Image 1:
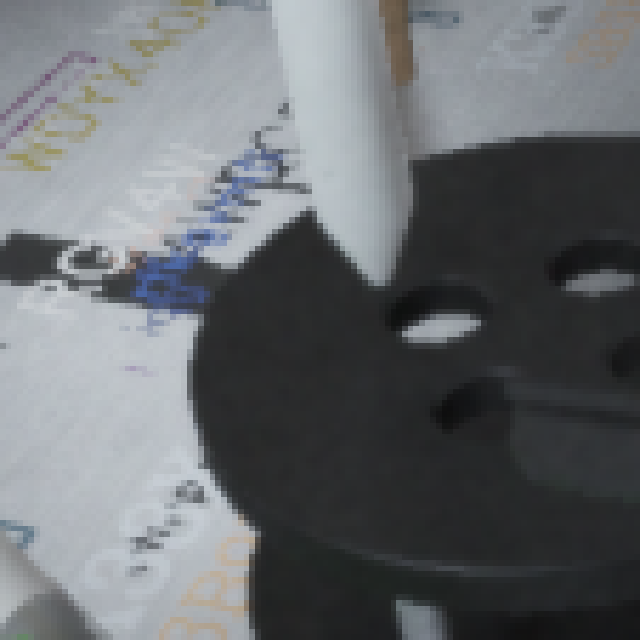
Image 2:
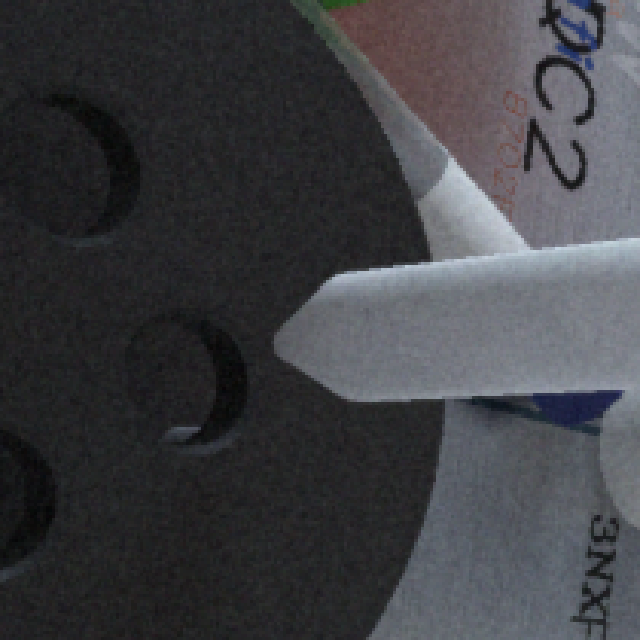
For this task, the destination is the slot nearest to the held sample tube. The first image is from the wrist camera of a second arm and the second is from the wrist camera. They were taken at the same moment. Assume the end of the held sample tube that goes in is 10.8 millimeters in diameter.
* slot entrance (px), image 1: (438, 306)
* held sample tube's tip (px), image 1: (380, 277)
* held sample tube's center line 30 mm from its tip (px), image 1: (331, 37)
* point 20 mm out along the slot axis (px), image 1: (414, 152)
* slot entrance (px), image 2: (193, 381)
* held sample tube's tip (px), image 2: (287, 344)
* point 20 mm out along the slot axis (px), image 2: (339, 379)
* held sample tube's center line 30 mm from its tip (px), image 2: (536, 322)
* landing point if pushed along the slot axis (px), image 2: (245, 345)
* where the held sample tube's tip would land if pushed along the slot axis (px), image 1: (389, 322)
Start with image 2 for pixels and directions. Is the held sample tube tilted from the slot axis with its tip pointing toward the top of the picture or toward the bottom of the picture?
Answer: down
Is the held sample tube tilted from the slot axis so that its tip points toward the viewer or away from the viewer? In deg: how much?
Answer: toward, 1.4°
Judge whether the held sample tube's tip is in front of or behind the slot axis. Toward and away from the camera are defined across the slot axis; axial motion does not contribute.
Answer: behind
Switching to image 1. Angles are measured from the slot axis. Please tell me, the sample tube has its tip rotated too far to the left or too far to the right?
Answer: Too far to the right.
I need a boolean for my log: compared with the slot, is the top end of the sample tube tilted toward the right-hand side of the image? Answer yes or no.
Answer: no
